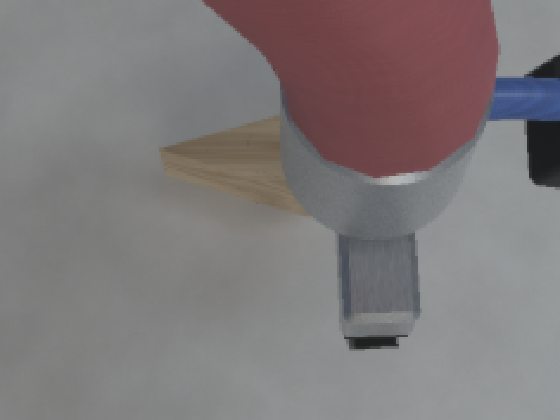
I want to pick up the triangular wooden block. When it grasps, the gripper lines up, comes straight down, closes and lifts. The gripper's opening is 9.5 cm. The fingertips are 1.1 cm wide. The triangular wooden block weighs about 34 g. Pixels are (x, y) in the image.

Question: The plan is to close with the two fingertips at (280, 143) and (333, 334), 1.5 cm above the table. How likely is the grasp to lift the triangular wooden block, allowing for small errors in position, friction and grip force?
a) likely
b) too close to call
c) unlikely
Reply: c
